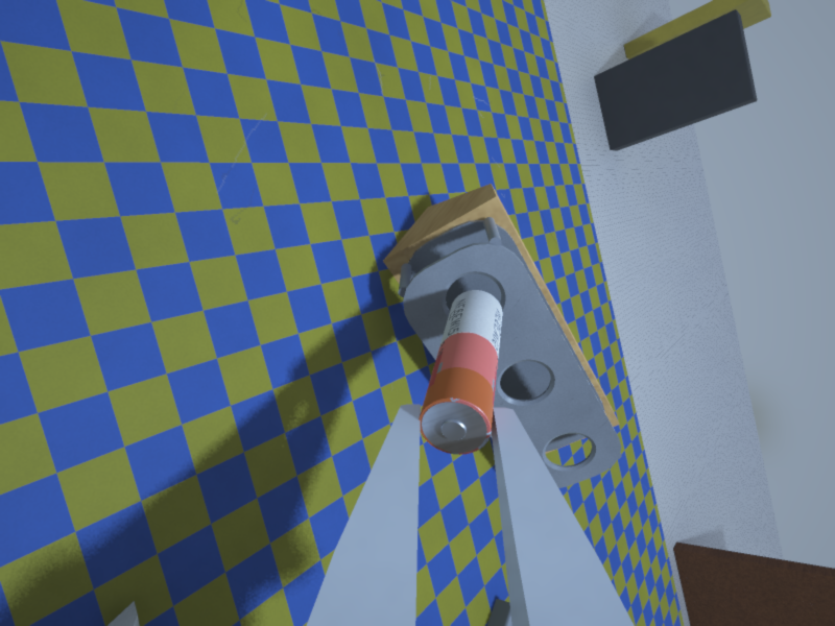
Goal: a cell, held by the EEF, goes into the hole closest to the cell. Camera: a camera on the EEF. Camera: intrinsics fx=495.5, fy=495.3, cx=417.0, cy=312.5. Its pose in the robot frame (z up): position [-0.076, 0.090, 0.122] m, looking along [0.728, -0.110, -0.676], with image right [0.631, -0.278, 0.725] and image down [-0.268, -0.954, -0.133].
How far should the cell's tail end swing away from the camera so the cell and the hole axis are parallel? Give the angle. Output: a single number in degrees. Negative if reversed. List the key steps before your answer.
Tip at (476, 312)
50 mm back along its center line: (462, 386)
If it were straight, that would be at (489, 389)
The difference has a component of 5.8 px nearer to the camera
At about 2.47 px/mm, that's 5.8 / 2.47 = 2.3 mm
Its tail end leans asin(2.3 / 50) = 3° that way, so its tip points further from the camera
So: 3
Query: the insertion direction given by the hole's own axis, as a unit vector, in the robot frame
[0.78, 0.37, -0.51]
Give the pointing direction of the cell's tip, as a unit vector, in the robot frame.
[0.87, 0.30, -0.38]
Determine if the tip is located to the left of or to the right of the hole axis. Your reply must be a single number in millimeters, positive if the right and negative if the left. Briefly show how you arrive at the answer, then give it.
Tip at (476, 312), hole at (473, 300)
Gap along the axis ≈ 8.9 mm
Pushed straight in, it lands at (474, 302)
Its miss has a component of 0.6 px to the right
Scale that way ≈ 2.38 px/mm
Offset = 0.6 / 2.38 = 0.3 mm
So: 0.3
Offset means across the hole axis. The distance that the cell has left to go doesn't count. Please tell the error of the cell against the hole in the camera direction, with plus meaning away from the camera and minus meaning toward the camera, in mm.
+1.1 mm
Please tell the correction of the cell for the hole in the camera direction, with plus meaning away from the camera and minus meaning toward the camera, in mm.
-1.1 mm
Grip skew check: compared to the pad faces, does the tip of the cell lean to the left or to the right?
right
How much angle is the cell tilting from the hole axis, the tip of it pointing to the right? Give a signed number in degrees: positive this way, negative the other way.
10
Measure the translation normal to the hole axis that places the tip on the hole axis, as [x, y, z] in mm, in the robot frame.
[-0.4, 1.0, 0.1]
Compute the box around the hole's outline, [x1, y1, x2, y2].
[446, 275, 501, 324]
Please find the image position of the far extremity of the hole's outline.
(477, 323)
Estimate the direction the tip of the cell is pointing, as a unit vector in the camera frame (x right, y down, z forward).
[0.19, -0.47, 0.86]
